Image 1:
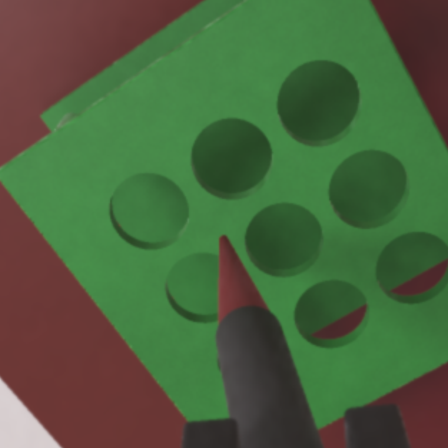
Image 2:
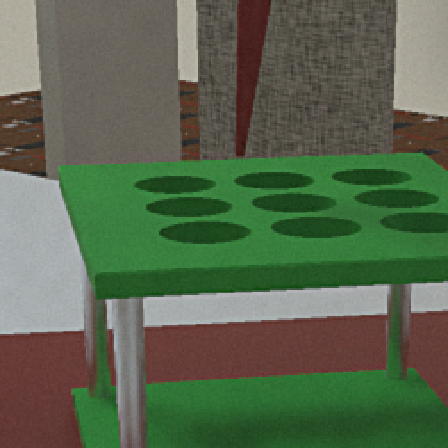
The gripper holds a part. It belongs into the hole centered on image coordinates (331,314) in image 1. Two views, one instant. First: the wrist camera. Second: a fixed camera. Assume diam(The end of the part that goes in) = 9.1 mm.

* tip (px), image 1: [223, 239]
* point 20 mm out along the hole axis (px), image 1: [340, 359]
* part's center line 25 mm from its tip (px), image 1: [235, 283]
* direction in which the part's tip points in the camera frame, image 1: [-0.09, -0.45, 0.89]
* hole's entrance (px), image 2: [316, 227]
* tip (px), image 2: [239, 156]
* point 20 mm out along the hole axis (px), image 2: [317, 106]
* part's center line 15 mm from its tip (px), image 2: [247, 71]
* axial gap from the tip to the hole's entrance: 6.9 mm
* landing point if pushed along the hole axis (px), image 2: [240, 194]
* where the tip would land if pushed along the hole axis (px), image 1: [224, 227]
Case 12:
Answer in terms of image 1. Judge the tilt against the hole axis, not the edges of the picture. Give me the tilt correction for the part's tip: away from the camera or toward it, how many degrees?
Toward the camera, 3°
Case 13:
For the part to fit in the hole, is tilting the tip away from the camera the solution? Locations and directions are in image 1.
No
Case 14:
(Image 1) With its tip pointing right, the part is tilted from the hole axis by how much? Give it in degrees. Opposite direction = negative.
-6
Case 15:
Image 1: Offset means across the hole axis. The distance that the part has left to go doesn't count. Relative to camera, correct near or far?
Far
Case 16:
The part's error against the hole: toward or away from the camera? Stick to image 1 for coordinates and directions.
Toward
